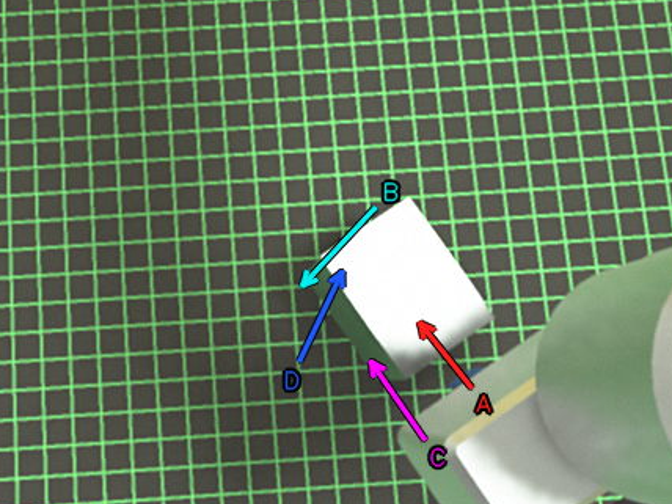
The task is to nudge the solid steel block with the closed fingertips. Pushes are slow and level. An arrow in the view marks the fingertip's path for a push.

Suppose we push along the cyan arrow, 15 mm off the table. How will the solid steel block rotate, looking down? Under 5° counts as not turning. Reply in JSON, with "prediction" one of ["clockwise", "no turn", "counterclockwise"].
{"prediction": "counterclockwise"}
